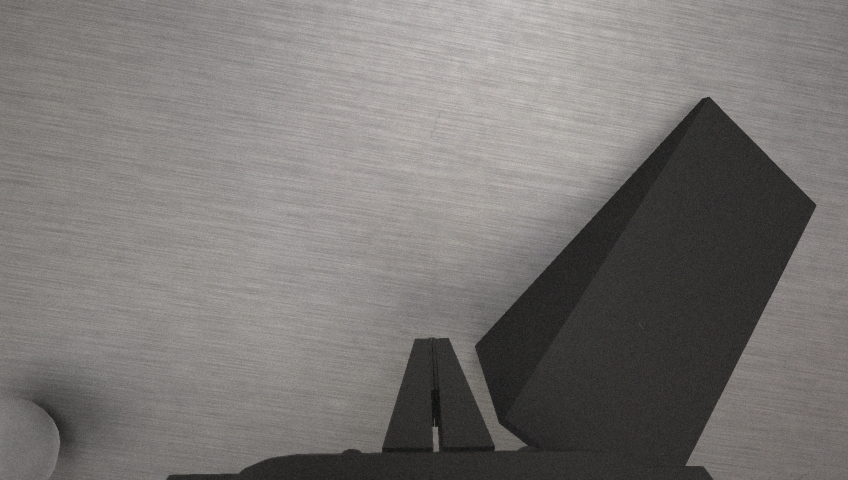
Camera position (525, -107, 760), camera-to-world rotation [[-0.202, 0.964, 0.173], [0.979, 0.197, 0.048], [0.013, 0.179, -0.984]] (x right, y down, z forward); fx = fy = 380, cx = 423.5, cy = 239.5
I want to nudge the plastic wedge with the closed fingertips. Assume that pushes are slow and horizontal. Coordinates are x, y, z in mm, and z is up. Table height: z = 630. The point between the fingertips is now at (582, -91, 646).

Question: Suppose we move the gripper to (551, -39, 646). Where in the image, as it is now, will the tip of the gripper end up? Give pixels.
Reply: (613, 296)

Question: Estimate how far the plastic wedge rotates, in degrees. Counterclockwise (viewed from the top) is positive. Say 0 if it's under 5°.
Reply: 0

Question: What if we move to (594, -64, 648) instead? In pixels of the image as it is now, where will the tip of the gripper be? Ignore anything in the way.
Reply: (504, 407)

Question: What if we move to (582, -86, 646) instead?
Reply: (446, 357)

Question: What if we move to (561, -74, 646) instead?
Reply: (497, 305)

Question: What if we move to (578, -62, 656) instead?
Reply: (530, 378)
